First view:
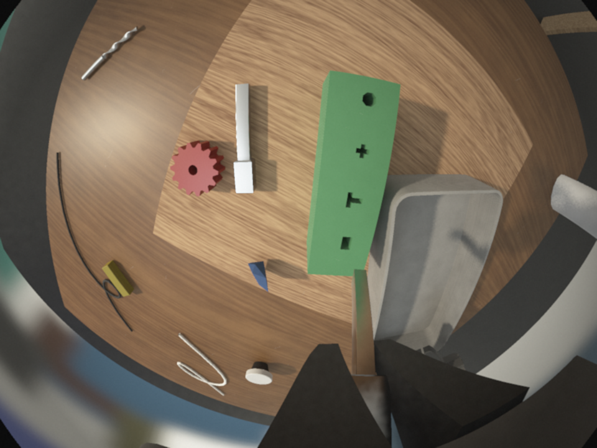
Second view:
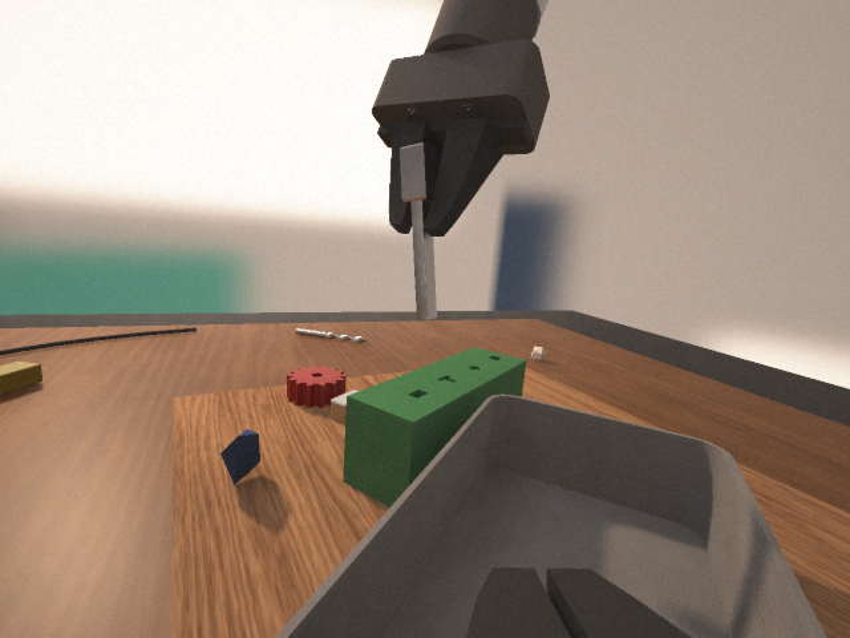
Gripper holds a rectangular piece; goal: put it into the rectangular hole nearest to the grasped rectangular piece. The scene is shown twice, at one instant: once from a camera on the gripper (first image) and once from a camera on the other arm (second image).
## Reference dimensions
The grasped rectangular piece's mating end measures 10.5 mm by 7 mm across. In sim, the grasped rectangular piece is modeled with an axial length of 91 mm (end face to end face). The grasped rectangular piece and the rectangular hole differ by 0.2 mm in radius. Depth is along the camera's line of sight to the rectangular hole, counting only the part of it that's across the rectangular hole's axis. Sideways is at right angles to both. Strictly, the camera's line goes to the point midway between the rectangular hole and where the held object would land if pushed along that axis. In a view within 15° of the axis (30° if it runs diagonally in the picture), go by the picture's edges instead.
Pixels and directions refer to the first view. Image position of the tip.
[358, 276]
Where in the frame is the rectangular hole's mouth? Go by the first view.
[346, 243]
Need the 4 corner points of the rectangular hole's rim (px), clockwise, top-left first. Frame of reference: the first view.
[342, 236], [352, 237], [349, 249], [340, 249]
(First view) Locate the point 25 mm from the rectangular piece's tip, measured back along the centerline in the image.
[360, 309]
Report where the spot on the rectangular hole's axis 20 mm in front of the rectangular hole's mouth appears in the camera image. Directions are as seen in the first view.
[351, 259]
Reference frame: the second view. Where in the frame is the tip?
[427, 318]
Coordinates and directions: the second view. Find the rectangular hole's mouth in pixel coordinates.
[418, 393]
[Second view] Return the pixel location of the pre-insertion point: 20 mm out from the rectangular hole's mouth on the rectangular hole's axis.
[420, 359]
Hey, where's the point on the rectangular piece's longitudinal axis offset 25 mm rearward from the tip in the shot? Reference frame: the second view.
[424, 272]
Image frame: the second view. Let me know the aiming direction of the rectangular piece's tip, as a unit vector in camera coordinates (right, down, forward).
[0.05, 0.99, 0.11]
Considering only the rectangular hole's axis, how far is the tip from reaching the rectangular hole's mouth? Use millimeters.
42.7 mm
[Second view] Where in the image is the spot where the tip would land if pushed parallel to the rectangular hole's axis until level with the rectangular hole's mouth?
[421, 391]
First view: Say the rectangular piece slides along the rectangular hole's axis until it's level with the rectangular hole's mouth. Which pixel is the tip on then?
[346, 238]
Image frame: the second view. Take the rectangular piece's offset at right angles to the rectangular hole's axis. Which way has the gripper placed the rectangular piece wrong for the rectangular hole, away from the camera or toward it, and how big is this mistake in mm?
Away from the camera, 3.6 mm.
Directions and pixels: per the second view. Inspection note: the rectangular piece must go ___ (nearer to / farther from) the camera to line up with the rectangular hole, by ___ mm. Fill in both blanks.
Nearer to, 3.6 mm
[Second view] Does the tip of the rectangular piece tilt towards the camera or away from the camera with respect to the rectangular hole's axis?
Towards
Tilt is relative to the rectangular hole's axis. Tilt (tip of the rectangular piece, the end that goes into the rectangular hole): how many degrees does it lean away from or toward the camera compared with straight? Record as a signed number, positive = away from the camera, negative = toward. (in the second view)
-5°
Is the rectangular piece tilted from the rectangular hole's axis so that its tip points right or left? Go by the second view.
Right
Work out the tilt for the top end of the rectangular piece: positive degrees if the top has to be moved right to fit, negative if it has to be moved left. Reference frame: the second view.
+7°
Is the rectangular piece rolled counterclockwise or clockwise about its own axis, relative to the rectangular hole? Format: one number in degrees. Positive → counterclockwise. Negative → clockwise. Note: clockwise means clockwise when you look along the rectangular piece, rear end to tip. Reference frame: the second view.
4
